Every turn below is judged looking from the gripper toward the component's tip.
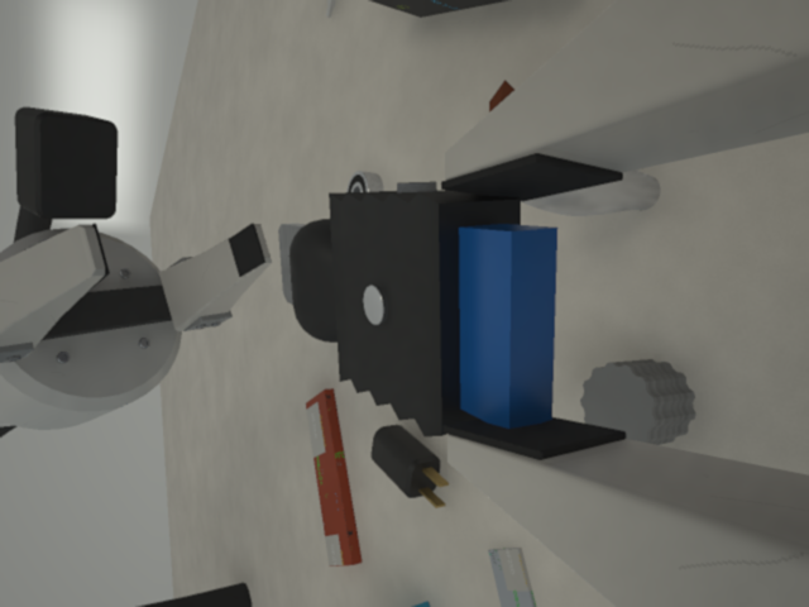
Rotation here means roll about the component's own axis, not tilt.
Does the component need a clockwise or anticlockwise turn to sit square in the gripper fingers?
Clockwise
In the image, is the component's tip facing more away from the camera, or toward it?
Away
